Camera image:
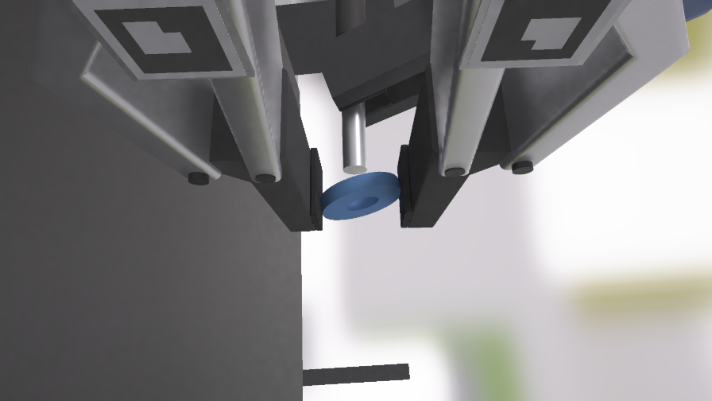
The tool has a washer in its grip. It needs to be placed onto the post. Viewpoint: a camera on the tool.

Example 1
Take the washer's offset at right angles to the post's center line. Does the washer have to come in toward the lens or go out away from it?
out

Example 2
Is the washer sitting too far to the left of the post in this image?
No

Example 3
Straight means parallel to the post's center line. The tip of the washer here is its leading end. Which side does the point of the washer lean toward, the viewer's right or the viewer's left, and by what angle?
The viewer's left, 14°

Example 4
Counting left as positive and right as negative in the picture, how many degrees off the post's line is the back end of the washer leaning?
-14°

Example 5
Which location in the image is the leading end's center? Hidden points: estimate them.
(358, 190)

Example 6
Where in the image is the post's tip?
(355, 170)

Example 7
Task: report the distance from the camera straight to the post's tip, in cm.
17.0 cm

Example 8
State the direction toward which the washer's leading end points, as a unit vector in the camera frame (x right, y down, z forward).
[-0.27, -0.91, 0.32]

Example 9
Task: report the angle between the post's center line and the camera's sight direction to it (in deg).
68°

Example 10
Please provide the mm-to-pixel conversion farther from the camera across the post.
1.0

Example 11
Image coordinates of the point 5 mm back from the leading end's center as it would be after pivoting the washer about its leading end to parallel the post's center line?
(358, 204)

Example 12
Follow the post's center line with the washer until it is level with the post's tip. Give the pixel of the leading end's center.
(357, 160)
